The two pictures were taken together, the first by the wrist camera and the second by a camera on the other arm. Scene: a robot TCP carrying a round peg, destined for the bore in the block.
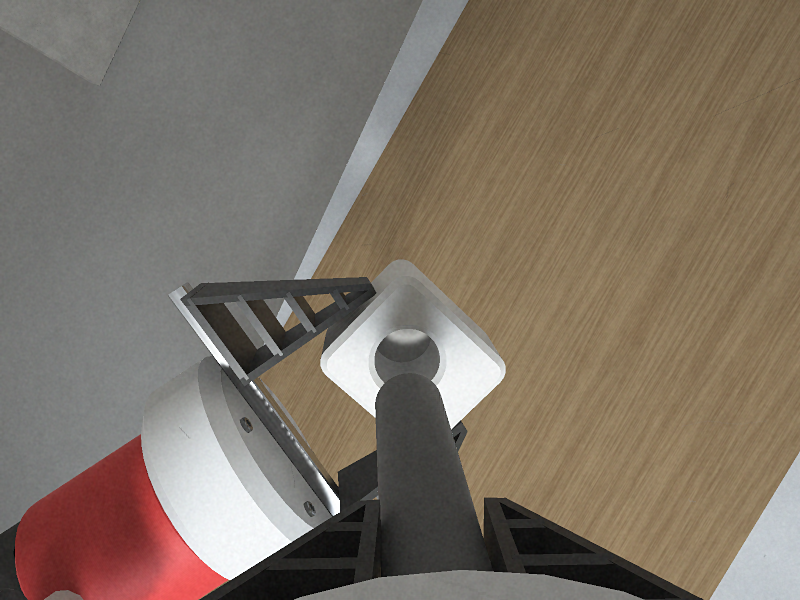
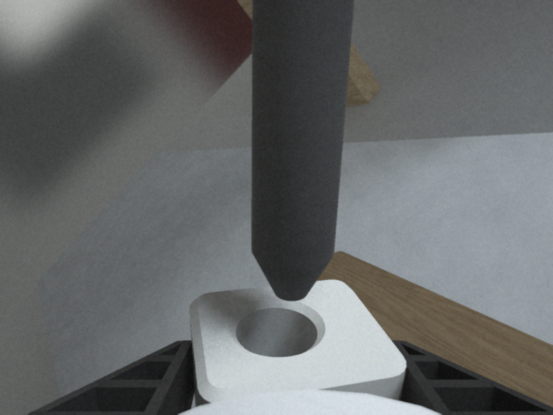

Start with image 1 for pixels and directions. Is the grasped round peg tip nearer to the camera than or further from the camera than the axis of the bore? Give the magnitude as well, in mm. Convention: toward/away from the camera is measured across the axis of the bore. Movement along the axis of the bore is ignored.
4 mm further

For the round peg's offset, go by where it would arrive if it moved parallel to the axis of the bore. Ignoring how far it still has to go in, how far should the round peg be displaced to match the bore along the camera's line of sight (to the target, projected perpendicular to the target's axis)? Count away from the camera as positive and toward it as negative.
-4 mm

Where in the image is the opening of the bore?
(407, 362)

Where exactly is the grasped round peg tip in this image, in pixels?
(406, 389)

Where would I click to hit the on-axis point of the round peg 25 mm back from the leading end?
(412, 425)

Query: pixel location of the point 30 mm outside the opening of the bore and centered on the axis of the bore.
(414, 400)

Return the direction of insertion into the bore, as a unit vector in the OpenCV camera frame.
[-0.05, -0.25, 0.97]

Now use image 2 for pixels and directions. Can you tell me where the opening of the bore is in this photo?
(276, 324)

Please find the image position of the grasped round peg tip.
(290, 292)

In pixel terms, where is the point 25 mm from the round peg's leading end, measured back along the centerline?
(295, 193)

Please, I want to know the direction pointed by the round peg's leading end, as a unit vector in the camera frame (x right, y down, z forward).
[-0.02, 0.93, 0.35]

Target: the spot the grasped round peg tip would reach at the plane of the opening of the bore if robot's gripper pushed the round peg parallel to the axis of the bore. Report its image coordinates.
(289, 333)

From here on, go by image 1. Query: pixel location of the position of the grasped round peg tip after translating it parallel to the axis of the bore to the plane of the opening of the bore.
(403, 375)
